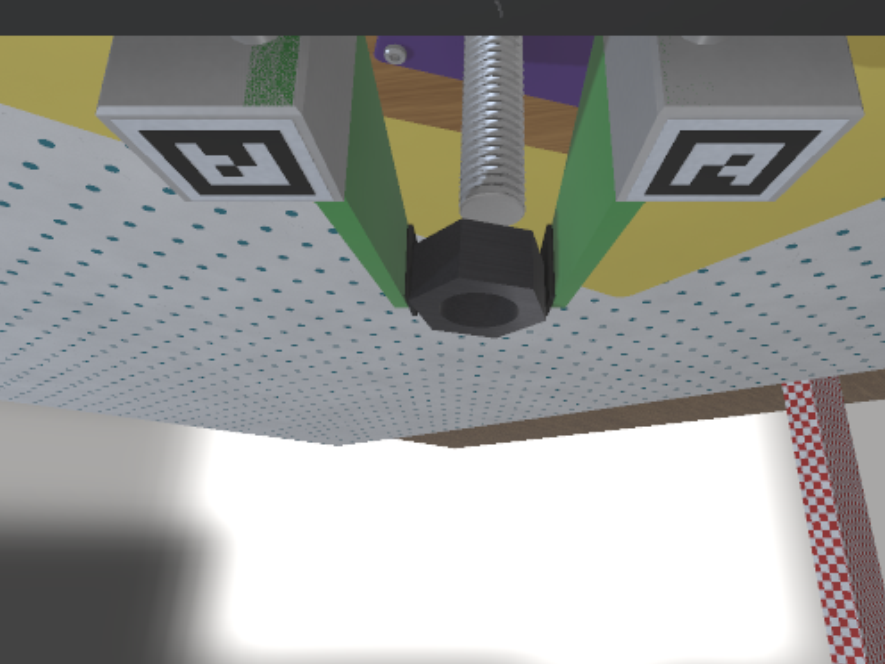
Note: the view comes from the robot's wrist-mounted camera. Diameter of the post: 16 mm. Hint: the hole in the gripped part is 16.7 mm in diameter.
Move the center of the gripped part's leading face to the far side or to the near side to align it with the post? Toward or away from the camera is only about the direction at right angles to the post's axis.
far side

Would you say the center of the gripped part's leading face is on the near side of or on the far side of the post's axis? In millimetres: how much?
4.1 mm to the near side

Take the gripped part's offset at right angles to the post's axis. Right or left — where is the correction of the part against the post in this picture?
Right

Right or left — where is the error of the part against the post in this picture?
Left

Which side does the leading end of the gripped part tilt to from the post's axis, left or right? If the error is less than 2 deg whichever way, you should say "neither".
neither

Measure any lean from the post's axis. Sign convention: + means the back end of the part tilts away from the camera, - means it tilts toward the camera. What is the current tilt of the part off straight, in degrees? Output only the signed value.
-5.1

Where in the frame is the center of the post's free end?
(492, 213)

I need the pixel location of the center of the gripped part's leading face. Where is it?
(480, 254)

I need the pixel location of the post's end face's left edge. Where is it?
(461, 213)

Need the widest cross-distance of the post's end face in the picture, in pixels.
62

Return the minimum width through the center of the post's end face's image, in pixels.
31

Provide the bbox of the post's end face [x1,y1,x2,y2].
[461, 197, 523, 228]

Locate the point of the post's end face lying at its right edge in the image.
(523, 213)

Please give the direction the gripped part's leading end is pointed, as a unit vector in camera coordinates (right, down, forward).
[0.03, -0.88, 0.47]

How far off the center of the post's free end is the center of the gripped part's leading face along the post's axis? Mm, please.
12.6 mm

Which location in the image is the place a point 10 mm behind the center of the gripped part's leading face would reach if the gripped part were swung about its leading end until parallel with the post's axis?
(480, 297)

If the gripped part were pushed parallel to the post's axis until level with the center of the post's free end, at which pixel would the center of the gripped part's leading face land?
(481, 204)
